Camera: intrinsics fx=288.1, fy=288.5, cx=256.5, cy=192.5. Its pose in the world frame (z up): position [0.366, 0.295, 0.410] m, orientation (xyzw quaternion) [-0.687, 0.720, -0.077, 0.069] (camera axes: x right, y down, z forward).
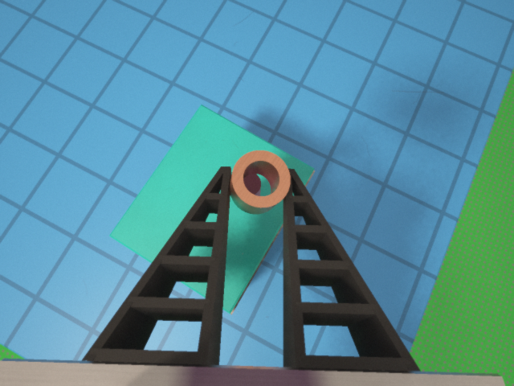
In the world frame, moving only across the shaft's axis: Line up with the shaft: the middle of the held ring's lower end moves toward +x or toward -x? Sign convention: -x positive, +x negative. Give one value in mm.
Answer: -3
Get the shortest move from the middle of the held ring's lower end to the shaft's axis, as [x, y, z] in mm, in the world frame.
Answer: [2.5, 2.4, 0.0]
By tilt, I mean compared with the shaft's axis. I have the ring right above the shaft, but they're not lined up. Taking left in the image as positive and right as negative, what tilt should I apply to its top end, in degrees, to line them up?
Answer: 7°
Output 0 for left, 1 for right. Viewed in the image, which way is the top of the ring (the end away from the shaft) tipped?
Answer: 1
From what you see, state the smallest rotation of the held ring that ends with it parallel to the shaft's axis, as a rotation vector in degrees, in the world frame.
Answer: [-7, 0, 0]
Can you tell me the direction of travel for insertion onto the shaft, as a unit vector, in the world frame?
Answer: [0.00, 0.00, -1.00]
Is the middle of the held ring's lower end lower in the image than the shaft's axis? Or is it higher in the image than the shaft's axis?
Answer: Lower
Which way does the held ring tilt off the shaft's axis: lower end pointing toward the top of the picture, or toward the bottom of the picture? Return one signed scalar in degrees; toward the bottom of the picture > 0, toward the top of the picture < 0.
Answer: 0
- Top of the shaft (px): (248,183)
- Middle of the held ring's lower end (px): (255,189)
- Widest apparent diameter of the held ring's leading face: 51 px
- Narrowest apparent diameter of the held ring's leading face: 49 px
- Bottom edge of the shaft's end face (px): (248,196)
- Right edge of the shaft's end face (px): (261,183)
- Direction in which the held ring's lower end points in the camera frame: [-0.13, 0.21, 0.97]
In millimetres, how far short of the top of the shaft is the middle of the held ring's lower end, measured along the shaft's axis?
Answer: Can't tell exactly from nearly end-on: probably 0 to 11 mm. A look from the side would help.
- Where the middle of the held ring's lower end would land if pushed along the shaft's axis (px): (255,189)
